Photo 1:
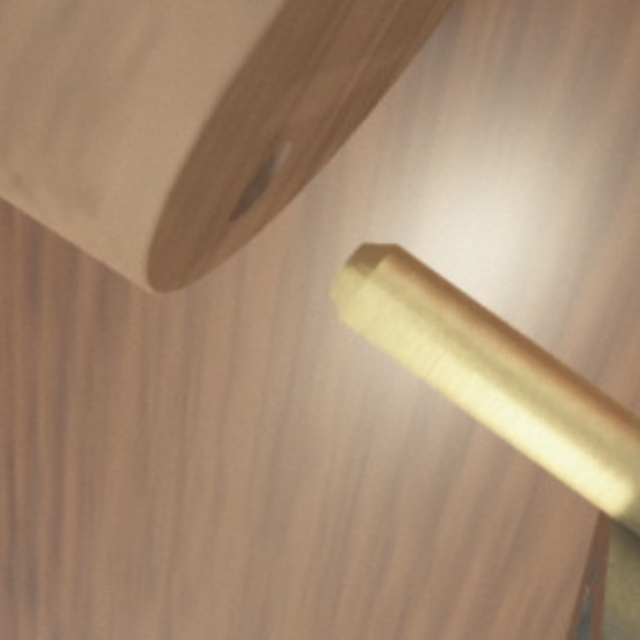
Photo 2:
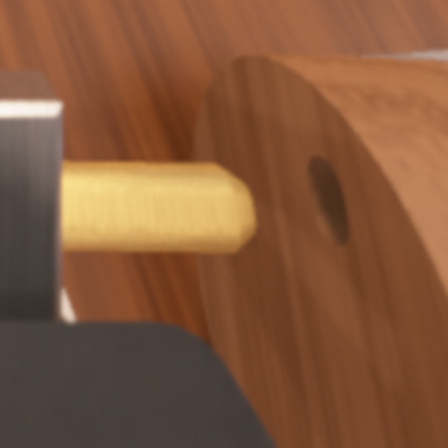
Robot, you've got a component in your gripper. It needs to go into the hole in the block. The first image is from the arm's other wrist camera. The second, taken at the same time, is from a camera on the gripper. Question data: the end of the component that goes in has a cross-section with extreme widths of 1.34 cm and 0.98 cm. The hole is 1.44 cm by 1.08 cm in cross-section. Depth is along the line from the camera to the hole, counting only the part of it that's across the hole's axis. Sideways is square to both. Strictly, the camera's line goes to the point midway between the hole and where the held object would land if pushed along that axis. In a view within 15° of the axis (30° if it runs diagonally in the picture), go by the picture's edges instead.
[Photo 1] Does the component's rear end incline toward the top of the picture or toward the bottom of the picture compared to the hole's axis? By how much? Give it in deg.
2 degrees down

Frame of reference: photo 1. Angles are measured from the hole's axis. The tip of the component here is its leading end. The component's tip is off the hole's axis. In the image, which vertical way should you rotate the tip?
Down

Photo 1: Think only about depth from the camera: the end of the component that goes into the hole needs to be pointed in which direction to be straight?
Toward the camera

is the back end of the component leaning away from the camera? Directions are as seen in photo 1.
no

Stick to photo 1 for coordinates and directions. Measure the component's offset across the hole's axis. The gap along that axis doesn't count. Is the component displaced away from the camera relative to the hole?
No

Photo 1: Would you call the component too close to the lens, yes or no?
Yes
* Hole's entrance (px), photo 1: [261, 181]
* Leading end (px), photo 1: [346, 265]
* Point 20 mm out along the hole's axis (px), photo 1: [378, 257]
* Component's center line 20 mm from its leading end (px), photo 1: [463, 349]
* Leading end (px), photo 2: [244, 207]
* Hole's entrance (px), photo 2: [327, 199]
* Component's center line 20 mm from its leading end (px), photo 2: [132, 205]
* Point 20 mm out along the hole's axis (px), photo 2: [214, 194]
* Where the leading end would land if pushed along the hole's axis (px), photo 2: [346, 212]
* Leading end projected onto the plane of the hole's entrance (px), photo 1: [241, 196]

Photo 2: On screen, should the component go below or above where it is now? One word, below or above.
above

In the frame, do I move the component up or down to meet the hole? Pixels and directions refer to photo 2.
up
